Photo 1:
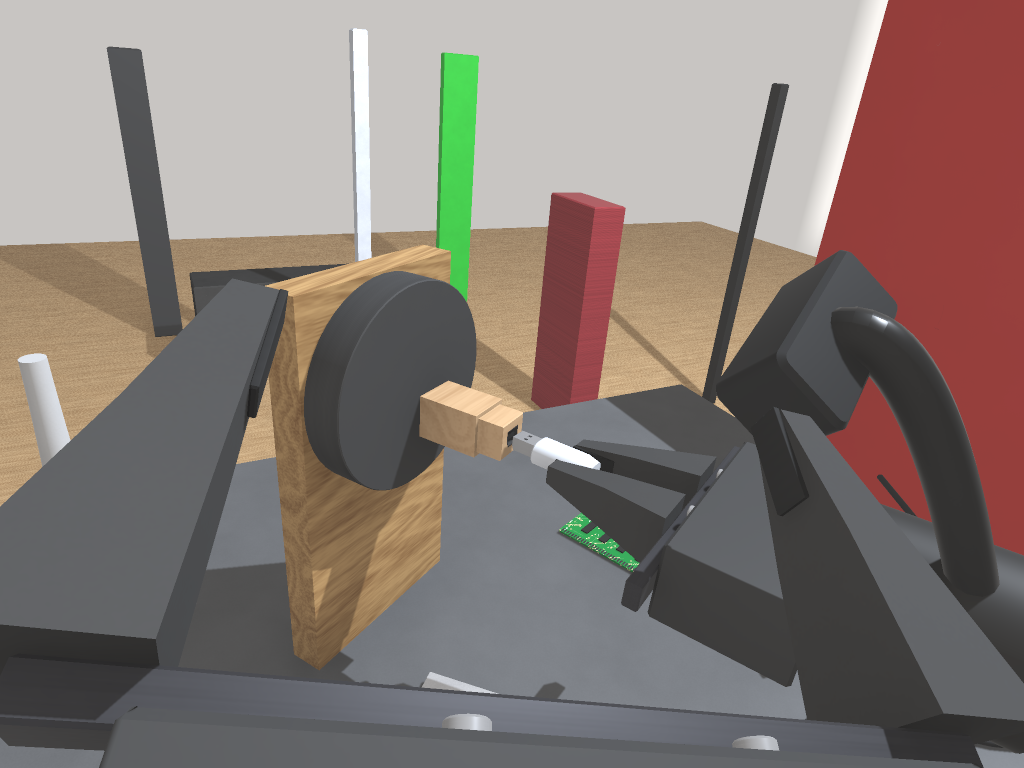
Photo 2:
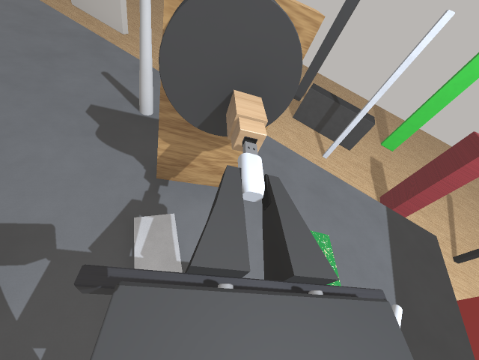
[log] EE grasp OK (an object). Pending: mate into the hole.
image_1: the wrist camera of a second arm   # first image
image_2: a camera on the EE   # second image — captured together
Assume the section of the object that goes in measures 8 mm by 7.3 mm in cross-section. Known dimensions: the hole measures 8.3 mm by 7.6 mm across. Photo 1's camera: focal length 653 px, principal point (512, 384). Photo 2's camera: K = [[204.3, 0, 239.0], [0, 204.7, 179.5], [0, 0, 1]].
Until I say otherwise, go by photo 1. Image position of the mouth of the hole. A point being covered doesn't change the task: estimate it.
(512, 436)

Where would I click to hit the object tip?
(516, 440)

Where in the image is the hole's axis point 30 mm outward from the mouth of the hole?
(570, 458)

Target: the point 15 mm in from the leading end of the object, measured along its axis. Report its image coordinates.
(544, 452)

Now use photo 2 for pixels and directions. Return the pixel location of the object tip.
(248, 146)

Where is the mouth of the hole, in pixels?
(249, 142)

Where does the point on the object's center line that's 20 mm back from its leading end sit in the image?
(250, 169)

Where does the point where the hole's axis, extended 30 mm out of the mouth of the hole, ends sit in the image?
(254, 177)

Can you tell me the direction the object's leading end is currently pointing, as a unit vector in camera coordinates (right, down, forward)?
[-0.02, -0.77, 0.64]

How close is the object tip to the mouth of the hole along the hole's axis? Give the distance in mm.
2.6 mm

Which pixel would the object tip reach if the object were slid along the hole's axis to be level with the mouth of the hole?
(248, 143)

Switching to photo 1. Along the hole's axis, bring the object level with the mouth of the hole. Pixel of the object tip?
(511, 438)

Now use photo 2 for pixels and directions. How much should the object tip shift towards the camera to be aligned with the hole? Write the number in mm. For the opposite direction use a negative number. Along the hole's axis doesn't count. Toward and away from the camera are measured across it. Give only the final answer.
0.9

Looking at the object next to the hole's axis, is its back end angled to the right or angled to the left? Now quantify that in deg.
3° left

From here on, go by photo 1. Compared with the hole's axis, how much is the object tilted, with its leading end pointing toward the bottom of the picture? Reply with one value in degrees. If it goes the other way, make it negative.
-2

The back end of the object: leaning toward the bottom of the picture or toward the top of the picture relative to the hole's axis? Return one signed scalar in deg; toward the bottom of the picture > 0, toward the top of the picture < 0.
2

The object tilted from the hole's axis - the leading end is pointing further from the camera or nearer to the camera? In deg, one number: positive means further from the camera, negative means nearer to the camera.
2
